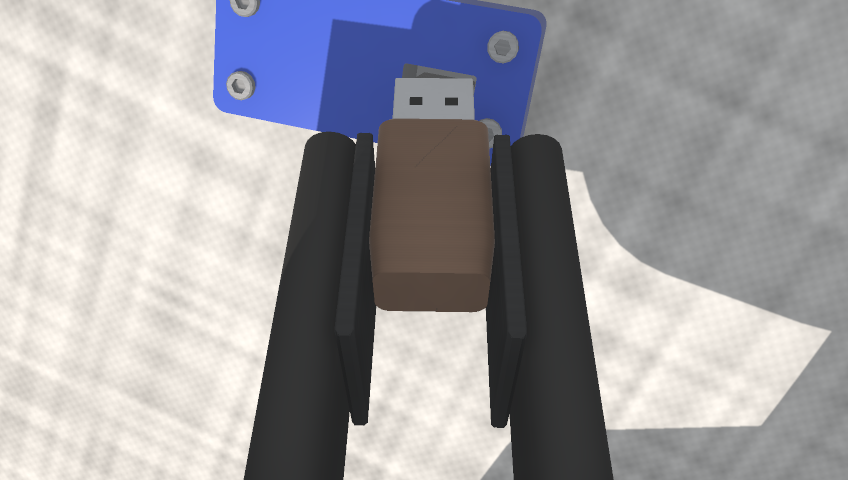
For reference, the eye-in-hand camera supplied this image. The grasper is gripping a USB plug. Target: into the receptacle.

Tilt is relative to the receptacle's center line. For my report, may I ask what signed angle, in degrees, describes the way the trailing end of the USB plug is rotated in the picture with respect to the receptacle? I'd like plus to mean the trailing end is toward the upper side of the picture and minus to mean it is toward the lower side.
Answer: -30°
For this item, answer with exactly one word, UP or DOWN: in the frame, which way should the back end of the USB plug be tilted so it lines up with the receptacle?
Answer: UP
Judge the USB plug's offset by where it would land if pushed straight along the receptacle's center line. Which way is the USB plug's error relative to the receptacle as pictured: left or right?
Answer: Right
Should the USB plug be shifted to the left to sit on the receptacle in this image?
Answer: Yes
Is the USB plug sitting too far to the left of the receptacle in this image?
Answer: No
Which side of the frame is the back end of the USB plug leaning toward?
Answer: Right
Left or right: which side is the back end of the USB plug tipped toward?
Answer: Right
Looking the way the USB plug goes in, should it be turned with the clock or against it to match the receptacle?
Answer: With it
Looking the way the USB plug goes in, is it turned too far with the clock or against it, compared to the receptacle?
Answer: Against it
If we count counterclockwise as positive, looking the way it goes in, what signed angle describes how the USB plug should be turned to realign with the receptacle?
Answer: -5°
